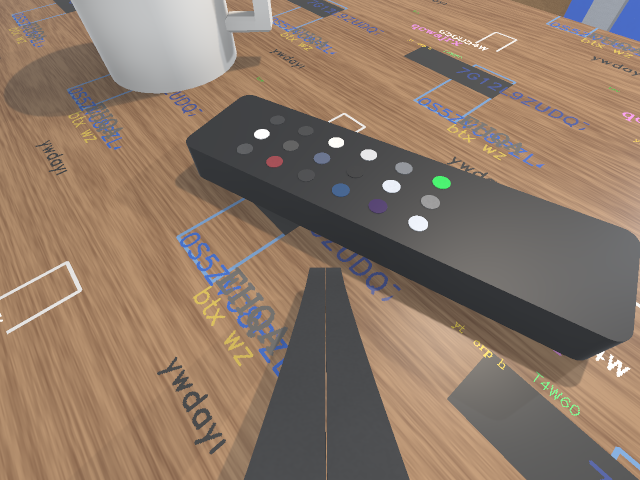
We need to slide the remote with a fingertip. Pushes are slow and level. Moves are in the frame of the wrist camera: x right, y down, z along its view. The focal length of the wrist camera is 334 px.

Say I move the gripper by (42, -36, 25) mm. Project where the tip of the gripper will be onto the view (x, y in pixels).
(420, 188)

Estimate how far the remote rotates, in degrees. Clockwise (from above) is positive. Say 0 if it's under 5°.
-26
